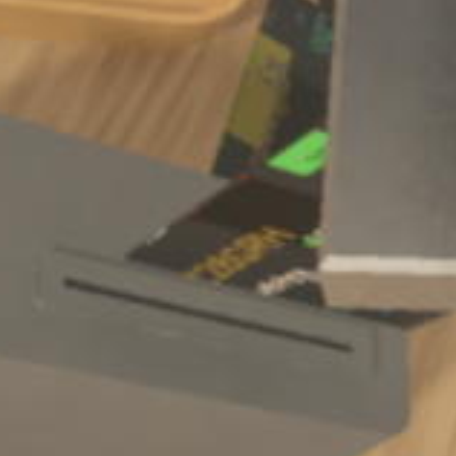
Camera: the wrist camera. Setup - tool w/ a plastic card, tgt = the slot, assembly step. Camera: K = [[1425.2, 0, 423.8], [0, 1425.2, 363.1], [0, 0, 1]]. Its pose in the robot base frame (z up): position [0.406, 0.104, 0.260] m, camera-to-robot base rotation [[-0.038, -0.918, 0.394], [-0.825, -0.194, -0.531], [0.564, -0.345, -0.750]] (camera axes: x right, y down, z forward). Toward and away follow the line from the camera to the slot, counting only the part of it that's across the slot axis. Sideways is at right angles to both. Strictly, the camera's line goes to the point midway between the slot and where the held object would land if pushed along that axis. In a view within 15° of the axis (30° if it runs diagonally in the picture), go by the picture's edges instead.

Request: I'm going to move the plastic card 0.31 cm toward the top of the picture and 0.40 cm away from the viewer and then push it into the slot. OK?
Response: No. That move goes the wrong way. Swing the plastic card's back end 6 deg toward the top of the picture and 6 deg away from the viewer, pivoting on its tip. Move the plastic card 0.31 cm toward the top of the picture and 0.40 cm toward the viewer. Then push it straight in.
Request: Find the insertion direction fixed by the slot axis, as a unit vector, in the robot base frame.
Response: [0.00, 0.00, -1.00]
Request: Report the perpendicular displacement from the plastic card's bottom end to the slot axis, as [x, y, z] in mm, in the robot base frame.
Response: [-0.8, 5.0, 0.0]
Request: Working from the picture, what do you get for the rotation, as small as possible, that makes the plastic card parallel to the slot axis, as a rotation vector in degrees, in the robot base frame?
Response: [0, 8, 0]
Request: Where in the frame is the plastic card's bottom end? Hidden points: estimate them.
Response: (275, 295)
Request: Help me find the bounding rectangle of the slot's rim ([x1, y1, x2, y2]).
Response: [69, 277, 351, 352]
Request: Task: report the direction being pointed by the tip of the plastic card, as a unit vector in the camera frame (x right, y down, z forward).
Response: [-0.56, 0.21, 0.80]
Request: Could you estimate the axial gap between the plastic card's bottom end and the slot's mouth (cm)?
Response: 1.09 cm
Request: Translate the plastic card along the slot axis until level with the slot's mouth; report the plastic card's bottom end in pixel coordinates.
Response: (244, 318)
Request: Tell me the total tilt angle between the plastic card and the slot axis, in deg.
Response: 8 deg
